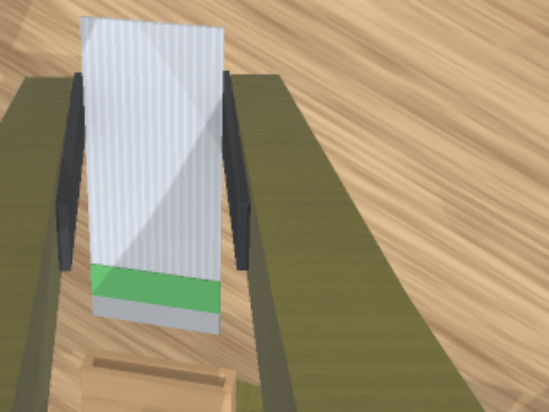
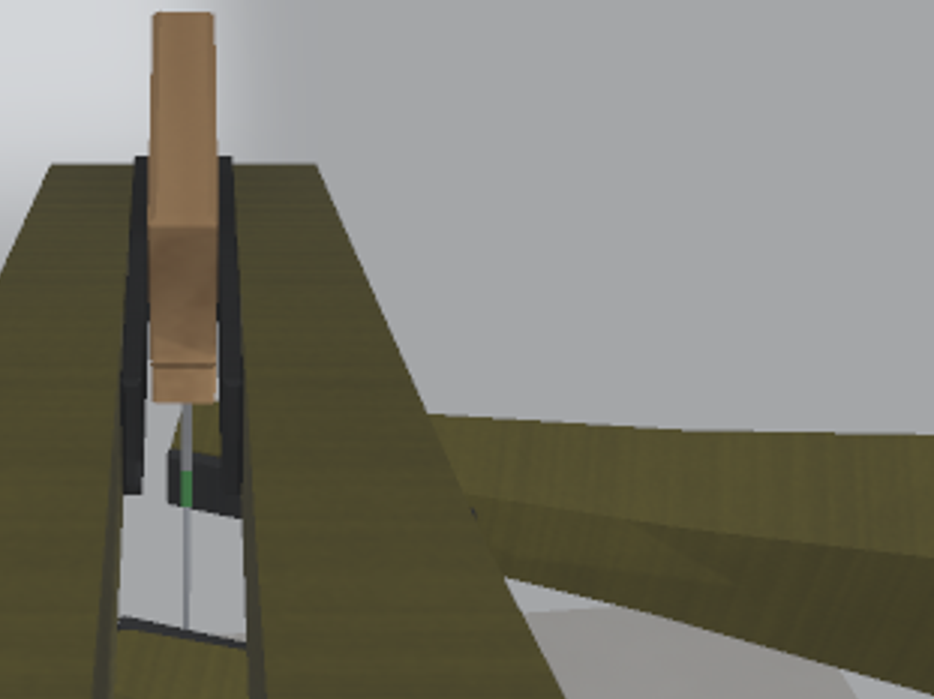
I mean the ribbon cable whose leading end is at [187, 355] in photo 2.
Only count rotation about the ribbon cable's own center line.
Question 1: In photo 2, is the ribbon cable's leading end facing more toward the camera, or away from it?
Toward

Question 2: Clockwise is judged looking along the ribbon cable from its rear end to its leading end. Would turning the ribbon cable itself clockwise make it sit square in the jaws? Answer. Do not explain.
No
